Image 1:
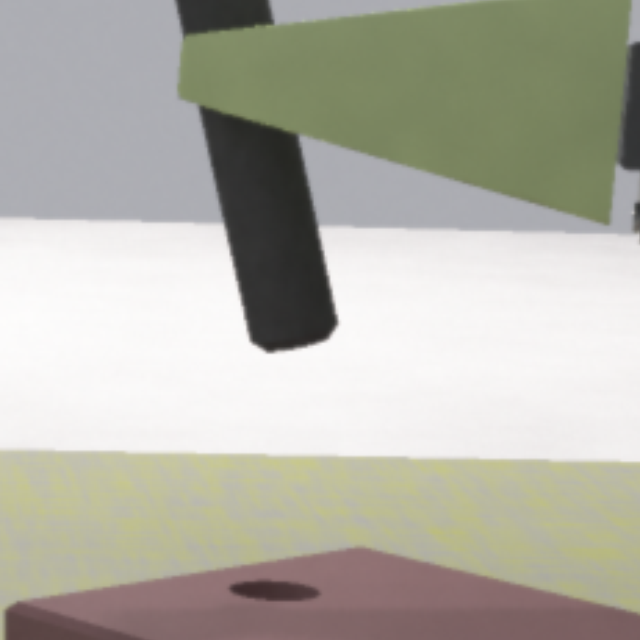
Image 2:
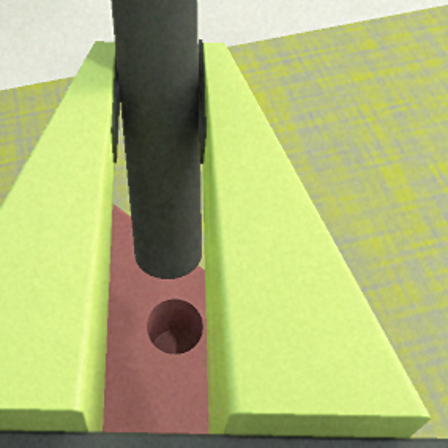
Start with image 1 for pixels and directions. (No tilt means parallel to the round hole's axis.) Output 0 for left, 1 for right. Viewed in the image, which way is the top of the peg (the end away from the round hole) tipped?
0
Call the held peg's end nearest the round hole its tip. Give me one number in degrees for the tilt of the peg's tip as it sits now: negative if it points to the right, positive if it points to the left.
-14°
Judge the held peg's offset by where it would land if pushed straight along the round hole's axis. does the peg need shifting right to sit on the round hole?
no
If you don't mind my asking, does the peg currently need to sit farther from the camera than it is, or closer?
farther
